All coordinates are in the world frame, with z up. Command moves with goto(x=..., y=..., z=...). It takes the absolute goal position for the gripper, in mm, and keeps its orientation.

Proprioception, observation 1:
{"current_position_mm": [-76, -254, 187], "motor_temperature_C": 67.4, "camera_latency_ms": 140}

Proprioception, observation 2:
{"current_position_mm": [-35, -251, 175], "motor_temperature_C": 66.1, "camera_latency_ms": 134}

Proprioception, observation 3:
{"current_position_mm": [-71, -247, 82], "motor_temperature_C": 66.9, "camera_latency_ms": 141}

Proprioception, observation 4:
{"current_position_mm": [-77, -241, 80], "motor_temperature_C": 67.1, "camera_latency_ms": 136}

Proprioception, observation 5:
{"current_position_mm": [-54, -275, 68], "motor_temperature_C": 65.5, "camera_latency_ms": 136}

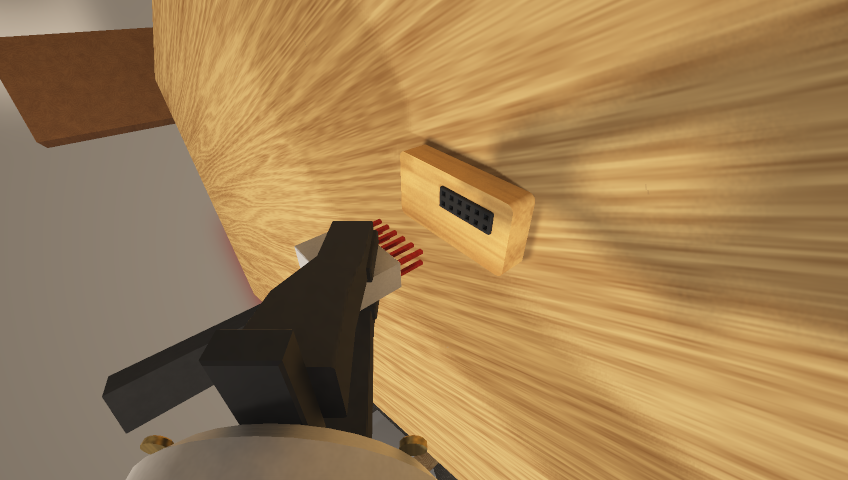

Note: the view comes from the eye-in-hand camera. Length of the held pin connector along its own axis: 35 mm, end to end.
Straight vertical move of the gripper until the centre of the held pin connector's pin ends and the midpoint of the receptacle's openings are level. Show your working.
Now at [-54, -275, 68]
Move by [0, 0, -34]
x: -54 + 0 = -54
y: -275 + 0 = -275
z: 68 - 34 = 34
So: goto(x=-54, y=-275, z=34)
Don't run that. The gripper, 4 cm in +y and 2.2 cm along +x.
goto(x=-32, y=-235, z=68)
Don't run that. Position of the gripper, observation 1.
[-76, -254, 187]
